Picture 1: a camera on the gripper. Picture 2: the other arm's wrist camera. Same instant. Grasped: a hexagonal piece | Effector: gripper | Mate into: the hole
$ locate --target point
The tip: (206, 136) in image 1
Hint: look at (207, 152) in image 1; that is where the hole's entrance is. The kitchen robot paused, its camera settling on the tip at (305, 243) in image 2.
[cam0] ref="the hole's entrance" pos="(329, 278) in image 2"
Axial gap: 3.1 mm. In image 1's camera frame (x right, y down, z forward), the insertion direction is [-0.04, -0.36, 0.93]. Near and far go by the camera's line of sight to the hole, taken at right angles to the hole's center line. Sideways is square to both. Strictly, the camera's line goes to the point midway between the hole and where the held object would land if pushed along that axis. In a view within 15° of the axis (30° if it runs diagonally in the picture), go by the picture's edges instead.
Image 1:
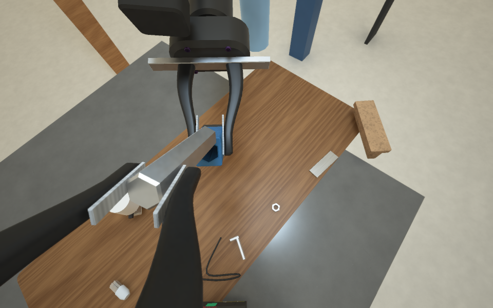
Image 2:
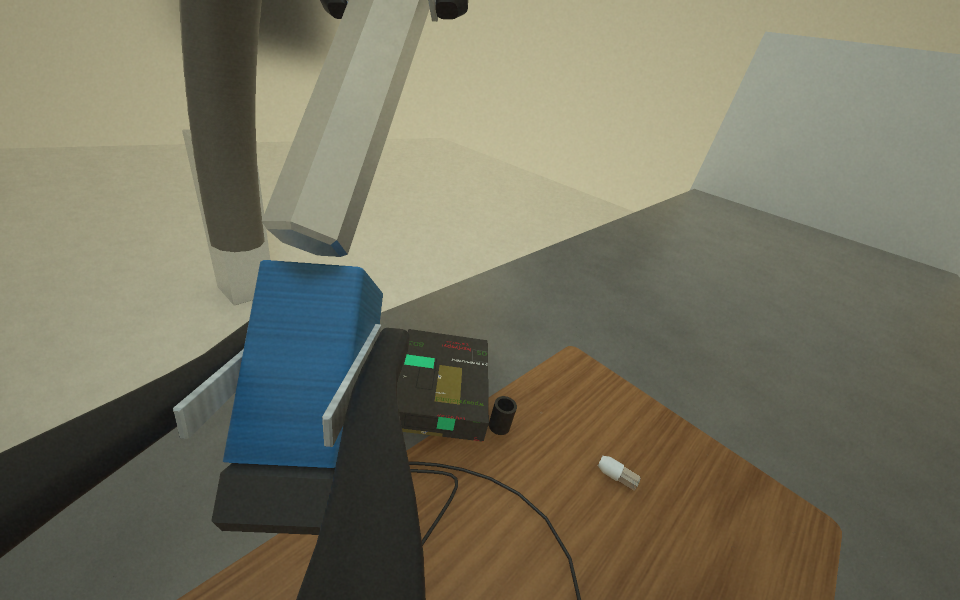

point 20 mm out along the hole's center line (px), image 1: (203, 163)
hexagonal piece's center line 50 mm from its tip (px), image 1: (174, 165)
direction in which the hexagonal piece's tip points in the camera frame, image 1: [0.13, -0.36, 0.92]
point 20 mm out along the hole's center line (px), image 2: (341, 196)
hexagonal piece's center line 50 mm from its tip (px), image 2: (379, 37)
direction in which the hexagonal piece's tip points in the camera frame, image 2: [-0.23, 0.95, -0.23]
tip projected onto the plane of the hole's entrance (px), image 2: (302, 259)
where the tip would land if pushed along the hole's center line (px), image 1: (207, 135)
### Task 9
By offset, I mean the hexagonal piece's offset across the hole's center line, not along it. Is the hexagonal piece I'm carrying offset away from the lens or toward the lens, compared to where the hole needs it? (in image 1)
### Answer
It's offset toward the lens.
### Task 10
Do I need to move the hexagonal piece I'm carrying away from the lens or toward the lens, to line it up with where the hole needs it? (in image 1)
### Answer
I need to move it away from the lens.
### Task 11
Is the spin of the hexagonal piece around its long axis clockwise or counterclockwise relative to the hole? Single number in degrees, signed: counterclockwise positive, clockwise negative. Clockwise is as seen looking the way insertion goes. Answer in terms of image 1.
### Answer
+1
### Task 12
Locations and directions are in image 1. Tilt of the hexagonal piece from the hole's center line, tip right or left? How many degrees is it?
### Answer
right, 8 deg
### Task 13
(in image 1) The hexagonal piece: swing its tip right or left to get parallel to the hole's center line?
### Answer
left
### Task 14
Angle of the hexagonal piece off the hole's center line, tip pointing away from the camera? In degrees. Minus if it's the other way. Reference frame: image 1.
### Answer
-5
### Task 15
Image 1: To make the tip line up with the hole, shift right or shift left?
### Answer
right
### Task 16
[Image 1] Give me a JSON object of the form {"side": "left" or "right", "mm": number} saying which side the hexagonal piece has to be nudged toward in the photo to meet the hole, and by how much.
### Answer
{"side": "right", "mm": 5.5}
